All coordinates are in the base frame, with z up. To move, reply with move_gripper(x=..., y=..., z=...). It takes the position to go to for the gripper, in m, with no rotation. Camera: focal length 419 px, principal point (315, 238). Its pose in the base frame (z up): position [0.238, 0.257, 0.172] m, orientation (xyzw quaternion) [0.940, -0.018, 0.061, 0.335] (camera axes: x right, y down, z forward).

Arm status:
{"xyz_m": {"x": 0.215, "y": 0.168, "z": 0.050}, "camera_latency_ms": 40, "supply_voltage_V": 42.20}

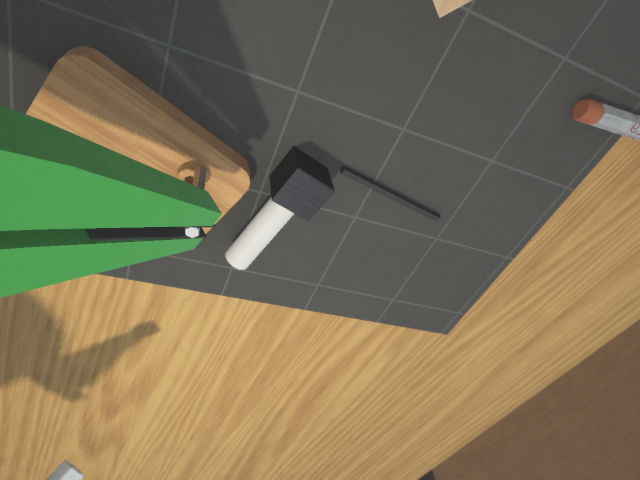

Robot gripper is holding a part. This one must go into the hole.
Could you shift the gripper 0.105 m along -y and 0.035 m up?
move_gripper(x=0.215, y=0.063, z=0.085)
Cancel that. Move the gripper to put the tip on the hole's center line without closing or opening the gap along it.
move_gripper(x=0.210, y=0.163, z=0.050)
